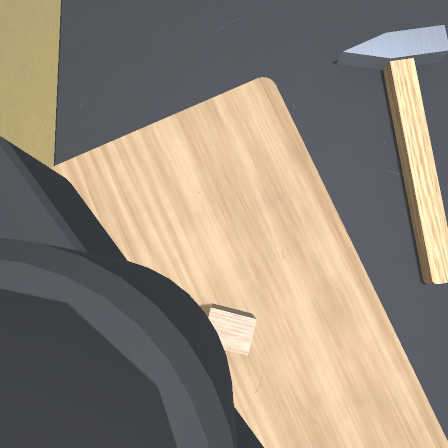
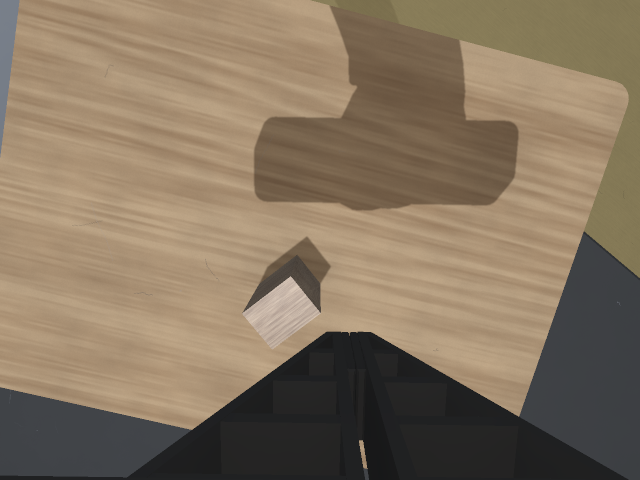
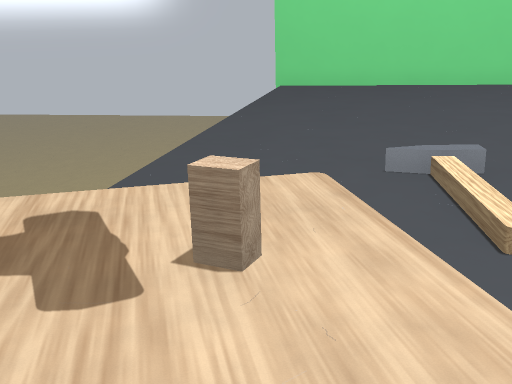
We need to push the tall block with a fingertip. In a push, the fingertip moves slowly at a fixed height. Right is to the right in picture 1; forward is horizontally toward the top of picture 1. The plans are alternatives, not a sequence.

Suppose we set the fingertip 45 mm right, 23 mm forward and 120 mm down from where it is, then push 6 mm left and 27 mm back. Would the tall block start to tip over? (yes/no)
yes

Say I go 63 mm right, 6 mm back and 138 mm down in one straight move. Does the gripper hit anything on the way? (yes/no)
yes

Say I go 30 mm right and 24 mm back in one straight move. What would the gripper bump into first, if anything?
Nothing

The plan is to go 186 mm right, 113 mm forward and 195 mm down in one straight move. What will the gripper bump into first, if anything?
The table
